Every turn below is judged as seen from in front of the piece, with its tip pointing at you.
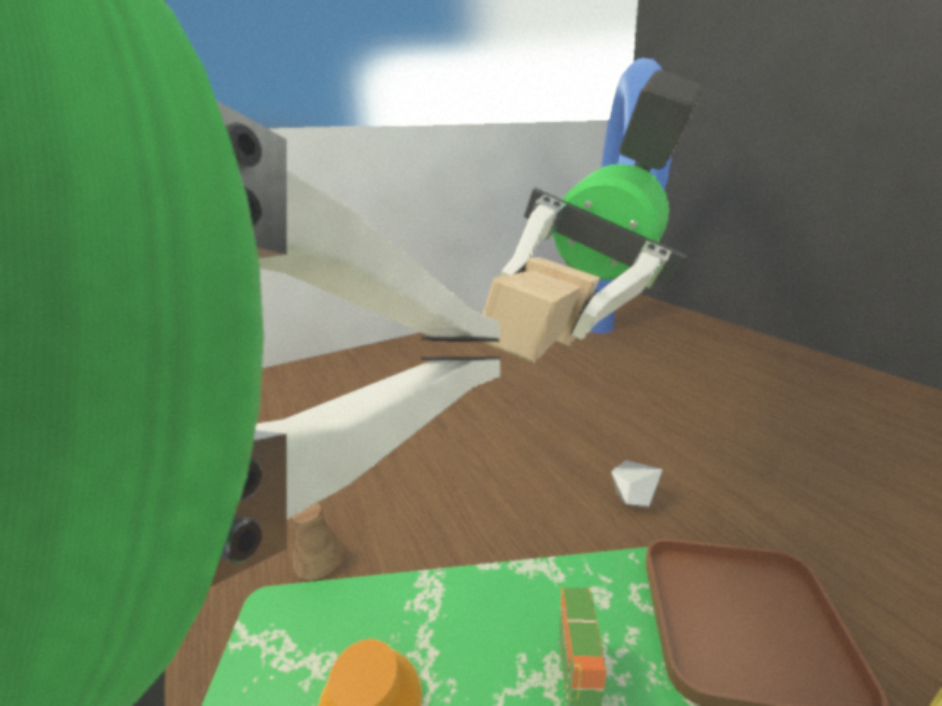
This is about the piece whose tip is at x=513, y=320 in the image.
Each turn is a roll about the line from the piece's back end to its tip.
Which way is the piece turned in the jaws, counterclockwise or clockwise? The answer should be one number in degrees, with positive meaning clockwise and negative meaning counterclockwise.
-7.0
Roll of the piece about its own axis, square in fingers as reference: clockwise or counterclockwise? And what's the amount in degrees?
7.0 degrees counterclockwise
